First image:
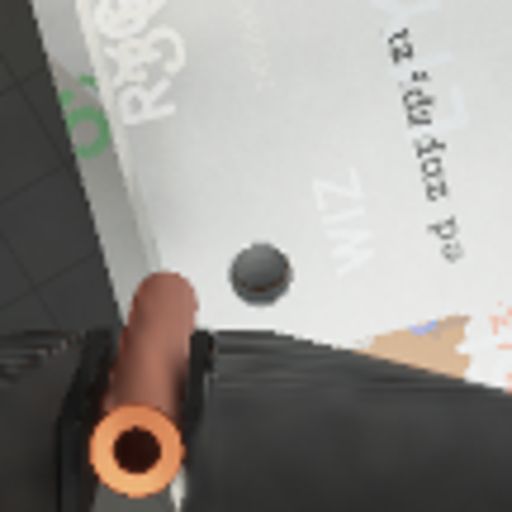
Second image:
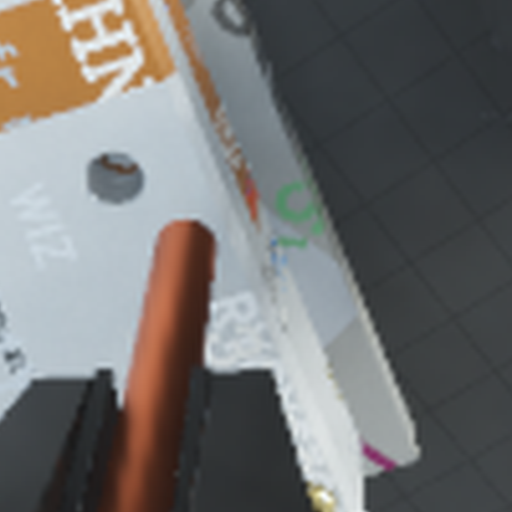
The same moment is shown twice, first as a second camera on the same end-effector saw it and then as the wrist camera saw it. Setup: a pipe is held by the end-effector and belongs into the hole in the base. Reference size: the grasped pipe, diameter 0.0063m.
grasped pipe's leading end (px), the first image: (165, 303)
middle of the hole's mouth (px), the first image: (260, 274)
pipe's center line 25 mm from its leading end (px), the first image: (155, 352)
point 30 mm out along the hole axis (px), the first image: (266, 324)
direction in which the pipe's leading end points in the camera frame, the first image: [0.00, -0.19, 0.98]
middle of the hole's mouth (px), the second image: (114, 179)
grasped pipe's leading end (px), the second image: (186, 246)
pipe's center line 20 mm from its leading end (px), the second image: (171, 339)
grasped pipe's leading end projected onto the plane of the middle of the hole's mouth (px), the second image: (197, 175)
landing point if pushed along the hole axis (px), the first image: (171, 274)
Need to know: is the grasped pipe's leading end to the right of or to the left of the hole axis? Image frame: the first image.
left
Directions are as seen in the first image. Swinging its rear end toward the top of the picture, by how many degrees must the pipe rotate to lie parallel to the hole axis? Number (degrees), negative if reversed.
0
